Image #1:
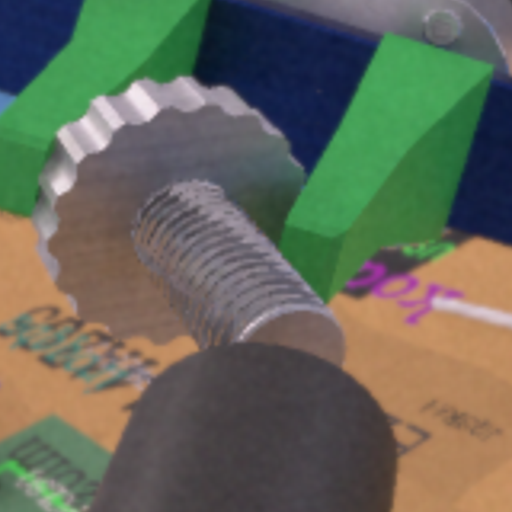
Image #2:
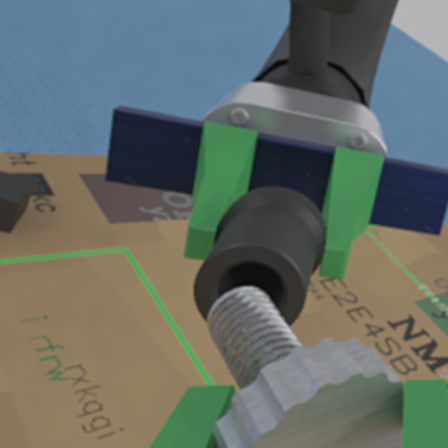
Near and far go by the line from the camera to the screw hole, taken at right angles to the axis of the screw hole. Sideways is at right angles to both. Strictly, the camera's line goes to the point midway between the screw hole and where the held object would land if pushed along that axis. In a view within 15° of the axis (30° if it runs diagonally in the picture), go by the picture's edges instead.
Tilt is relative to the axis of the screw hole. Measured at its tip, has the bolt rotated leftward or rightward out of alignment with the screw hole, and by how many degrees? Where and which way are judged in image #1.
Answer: Rightward, 30°

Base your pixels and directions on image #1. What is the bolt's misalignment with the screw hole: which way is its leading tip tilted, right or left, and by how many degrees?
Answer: Right, 30 degrees

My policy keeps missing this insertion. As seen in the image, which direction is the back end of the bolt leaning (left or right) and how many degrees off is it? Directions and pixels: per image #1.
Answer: Left, 30 degrees

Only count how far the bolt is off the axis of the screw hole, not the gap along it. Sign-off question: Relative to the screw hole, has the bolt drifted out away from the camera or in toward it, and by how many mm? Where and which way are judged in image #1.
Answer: In toward the camera, 1 mm

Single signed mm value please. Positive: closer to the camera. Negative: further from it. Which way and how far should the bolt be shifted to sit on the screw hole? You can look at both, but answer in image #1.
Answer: -1
